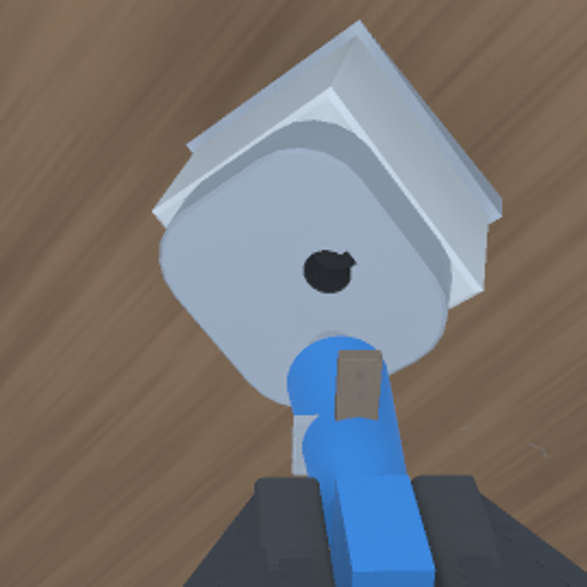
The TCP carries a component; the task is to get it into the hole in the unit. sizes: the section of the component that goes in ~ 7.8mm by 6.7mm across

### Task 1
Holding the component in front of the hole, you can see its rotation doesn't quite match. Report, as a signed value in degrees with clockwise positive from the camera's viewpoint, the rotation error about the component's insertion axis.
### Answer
+40 degrees
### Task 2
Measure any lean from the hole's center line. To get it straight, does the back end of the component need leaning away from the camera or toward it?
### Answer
Away from the camera
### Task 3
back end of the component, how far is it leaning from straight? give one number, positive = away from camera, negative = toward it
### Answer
-6°
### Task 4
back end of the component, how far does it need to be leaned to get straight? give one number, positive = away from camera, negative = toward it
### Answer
+6°
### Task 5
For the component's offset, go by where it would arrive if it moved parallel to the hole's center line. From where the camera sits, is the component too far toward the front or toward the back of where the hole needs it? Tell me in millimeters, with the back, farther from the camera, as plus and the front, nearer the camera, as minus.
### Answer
-3.1 mm
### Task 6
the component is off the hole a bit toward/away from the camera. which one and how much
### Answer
toward, 3.1 mm
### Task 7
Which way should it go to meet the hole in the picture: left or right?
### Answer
Left
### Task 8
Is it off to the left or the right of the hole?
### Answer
right
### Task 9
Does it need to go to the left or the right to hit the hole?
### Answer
left
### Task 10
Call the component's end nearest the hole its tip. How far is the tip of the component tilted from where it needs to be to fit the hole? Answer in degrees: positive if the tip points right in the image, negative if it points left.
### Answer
-14°
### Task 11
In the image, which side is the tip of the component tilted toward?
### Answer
Left
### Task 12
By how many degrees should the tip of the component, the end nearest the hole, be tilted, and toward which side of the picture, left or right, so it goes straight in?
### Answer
14° to the right
